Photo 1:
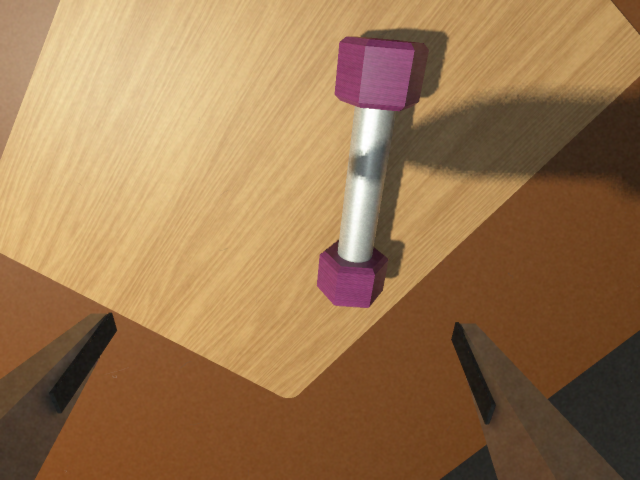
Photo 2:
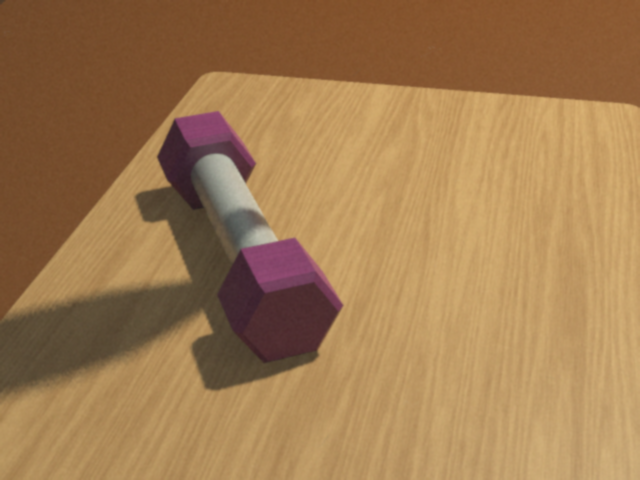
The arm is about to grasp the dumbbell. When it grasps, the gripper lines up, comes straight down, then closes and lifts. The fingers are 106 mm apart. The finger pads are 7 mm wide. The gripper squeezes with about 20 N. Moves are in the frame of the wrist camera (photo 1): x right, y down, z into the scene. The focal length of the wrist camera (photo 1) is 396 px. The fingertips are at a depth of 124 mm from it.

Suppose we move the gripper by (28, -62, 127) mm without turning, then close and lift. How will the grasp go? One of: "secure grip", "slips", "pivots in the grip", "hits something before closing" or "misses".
secure grip

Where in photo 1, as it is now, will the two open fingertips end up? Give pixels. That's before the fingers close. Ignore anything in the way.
(263, 182) and (430, 187)

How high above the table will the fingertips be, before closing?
20 mm

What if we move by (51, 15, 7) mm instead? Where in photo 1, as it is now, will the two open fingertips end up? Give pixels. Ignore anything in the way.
(278, 361) and (599, 370)

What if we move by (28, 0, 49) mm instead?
(236, 298) and (478, 304)

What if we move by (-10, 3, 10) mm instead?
(101, 324) and (413, 332)

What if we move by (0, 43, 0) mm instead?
(115, 459) and (452, 468)
